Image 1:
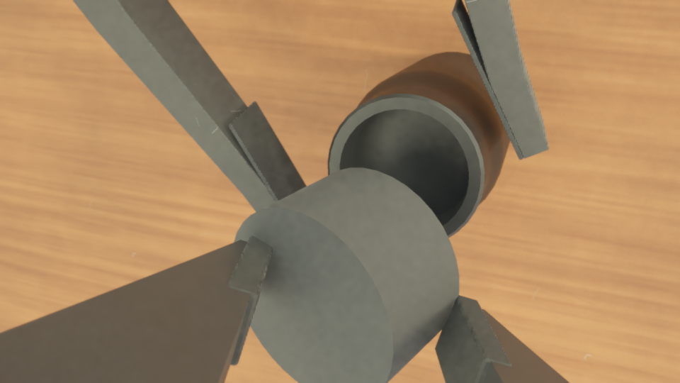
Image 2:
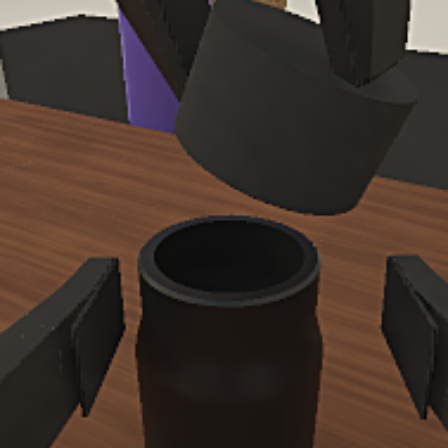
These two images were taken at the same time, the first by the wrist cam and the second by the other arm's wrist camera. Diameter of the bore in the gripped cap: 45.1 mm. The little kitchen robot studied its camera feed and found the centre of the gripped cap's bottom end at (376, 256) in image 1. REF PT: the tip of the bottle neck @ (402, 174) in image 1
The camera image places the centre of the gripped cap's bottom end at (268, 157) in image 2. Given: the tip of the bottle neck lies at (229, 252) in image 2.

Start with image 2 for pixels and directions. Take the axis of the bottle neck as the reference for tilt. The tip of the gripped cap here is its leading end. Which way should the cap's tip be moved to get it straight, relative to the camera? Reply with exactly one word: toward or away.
toward
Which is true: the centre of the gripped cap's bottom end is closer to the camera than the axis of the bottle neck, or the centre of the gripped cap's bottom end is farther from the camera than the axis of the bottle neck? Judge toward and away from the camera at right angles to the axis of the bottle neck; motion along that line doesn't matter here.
farther
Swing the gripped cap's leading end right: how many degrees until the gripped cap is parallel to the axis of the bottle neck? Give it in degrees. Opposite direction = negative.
20.9
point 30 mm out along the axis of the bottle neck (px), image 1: (372, 211)
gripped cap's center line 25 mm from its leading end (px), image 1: (311, 302)
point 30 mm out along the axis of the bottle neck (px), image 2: (229, 130)
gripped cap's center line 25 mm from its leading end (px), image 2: (313, 58)
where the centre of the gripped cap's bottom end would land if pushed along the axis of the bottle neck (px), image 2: (266, 227)
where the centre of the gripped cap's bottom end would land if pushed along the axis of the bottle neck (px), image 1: (393, 230)
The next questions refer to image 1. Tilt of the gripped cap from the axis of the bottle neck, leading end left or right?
right
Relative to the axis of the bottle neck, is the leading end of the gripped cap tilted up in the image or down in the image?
up
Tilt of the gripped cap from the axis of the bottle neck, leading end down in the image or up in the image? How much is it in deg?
up, 5.7°
